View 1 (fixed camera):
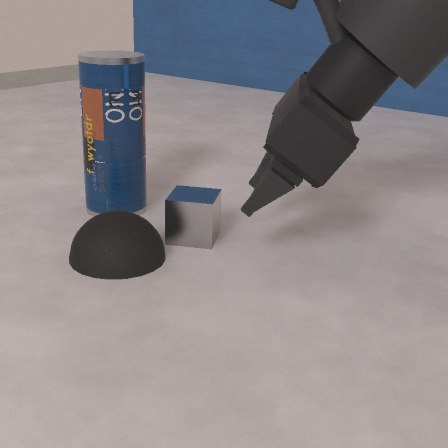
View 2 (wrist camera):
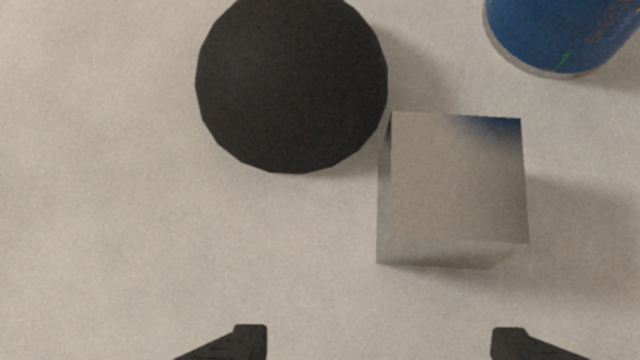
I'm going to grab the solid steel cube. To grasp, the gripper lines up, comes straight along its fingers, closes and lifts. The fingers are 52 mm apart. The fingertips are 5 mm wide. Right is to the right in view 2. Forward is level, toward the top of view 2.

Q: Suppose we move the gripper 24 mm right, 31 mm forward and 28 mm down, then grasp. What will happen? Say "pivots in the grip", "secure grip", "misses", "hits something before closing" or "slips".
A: secure grip

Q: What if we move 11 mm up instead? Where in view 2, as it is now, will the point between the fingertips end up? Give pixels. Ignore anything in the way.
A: [384, 336]

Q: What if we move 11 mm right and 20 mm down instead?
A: [413, 345]

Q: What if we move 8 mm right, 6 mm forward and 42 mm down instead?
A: [389, 330]

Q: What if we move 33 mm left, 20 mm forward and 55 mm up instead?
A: [197, 180]
